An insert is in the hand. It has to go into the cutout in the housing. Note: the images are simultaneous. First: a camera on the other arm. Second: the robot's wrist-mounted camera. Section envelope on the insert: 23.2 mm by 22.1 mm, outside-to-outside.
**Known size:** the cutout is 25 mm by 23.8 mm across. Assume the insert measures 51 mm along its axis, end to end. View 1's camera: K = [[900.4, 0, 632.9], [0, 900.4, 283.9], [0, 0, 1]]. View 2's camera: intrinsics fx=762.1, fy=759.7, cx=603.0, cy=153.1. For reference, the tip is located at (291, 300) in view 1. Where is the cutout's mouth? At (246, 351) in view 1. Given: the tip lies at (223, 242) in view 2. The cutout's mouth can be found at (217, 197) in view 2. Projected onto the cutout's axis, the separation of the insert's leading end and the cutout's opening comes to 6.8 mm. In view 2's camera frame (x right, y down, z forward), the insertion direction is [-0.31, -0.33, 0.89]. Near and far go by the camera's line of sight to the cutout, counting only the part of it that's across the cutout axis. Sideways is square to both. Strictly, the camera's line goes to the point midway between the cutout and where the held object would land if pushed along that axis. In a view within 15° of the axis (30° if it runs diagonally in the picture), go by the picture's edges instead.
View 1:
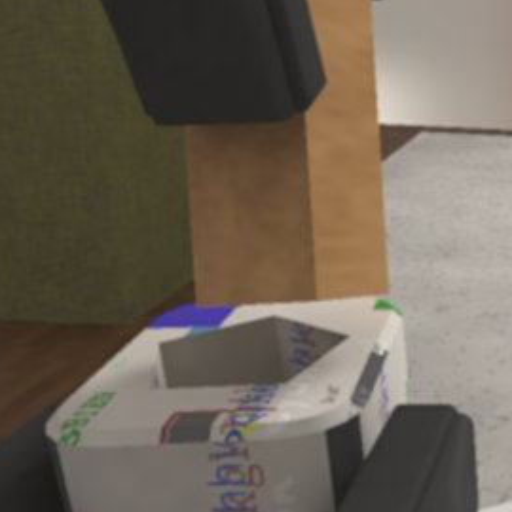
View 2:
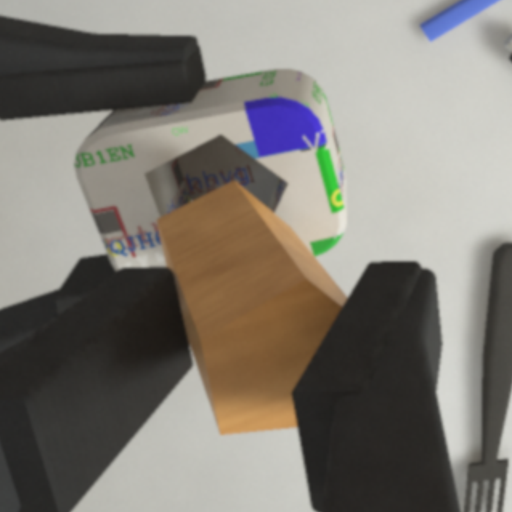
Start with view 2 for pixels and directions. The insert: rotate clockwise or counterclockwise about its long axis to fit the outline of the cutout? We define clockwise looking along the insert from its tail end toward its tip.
Counterclockwise
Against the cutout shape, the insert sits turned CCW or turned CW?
CW
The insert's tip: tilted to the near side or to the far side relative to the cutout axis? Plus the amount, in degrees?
10 degrees to the far side
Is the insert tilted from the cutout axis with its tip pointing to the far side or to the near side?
Far side
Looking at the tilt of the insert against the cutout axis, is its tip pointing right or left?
Left
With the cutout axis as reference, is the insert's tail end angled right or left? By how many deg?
14 degrees right
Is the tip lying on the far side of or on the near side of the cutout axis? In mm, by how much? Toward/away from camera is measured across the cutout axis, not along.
5 mm to the far side
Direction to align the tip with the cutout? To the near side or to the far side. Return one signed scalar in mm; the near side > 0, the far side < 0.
5
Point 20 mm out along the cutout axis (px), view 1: (223, 201)
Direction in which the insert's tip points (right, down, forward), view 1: [0.05, 1.00, 0.03]
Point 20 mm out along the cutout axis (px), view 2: (200, 242)
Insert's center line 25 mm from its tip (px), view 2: (250, 291)
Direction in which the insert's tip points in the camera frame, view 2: [-0.57, -0.23, 0.79]
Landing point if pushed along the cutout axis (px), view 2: (227, 227)
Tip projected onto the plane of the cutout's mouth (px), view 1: (297, 349)
